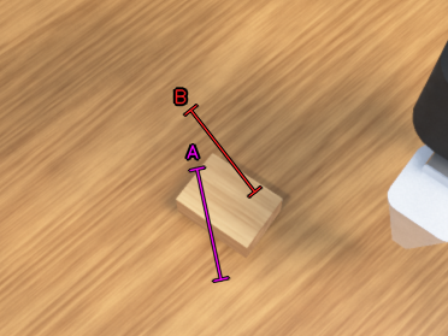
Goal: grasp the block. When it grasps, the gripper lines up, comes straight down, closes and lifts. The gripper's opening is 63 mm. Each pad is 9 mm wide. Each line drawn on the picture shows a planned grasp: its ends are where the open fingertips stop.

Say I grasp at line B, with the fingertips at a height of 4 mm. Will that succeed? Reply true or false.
false
